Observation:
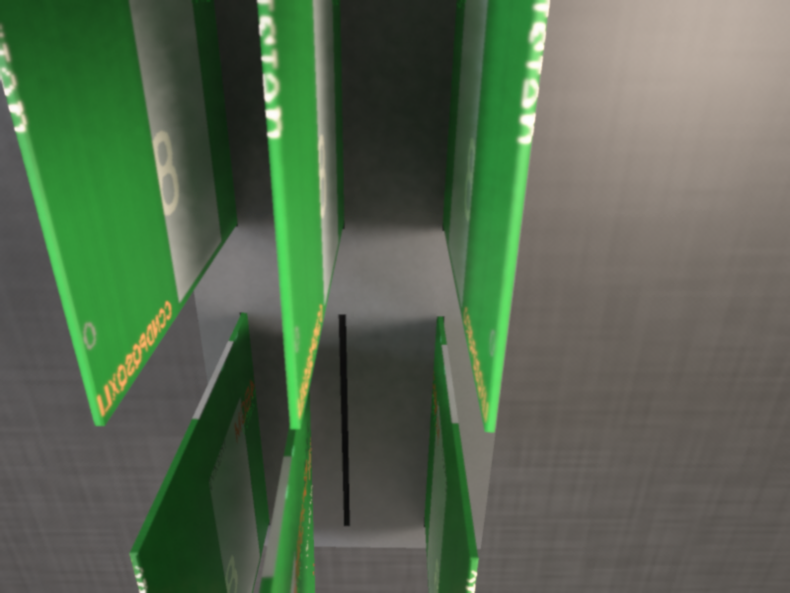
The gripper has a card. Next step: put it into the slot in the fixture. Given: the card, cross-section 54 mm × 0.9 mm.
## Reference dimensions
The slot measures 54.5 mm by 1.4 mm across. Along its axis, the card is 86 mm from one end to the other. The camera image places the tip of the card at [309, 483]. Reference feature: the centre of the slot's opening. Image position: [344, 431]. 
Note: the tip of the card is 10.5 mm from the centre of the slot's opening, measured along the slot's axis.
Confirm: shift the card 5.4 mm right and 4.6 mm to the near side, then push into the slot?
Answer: Not yet. Swing the card's rear end 3.1° left and 17.0° to the far side, pivoting on its tip. Then make that move, and push it straight in.

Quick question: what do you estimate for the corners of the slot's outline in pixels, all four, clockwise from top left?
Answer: [338, 318], [346, 318], [350, 523], [343, 523]

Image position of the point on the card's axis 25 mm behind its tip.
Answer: [303, 566]

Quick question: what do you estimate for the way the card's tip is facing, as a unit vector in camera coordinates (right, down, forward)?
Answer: [-0.10, -0.19, 0.98]

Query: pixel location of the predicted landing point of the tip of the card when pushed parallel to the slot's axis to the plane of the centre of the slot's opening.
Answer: [316, 445]
